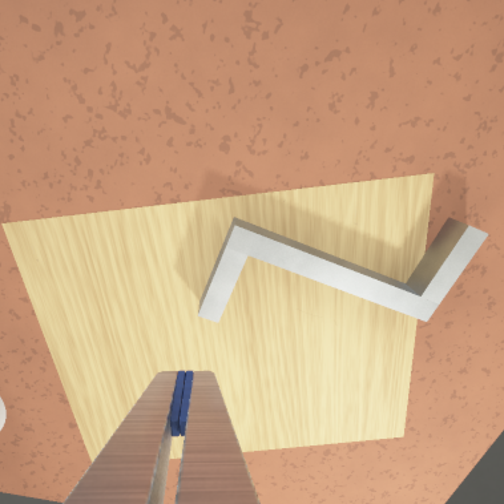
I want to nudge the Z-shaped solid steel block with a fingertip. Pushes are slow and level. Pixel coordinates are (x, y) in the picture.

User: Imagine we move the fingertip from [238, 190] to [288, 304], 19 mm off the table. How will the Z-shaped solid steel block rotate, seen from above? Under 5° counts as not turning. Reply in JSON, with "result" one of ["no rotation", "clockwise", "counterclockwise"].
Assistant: {"result": "counterclockwise"}
